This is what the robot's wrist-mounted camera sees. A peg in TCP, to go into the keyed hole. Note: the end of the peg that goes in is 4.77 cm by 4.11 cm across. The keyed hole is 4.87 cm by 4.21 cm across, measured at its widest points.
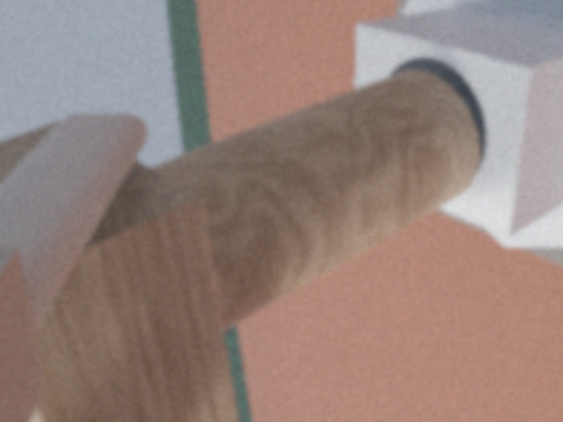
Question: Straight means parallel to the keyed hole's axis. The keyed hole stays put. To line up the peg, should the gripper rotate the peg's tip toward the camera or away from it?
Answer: Rotate the tip 2° away from the camera.
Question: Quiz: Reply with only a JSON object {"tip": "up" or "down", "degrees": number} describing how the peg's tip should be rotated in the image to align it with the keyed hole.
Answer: {"tip": "down", "degrees": 3}
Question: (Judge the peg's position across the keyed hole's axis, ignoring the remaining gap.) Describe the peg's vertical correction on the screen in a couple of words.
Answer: Move it up
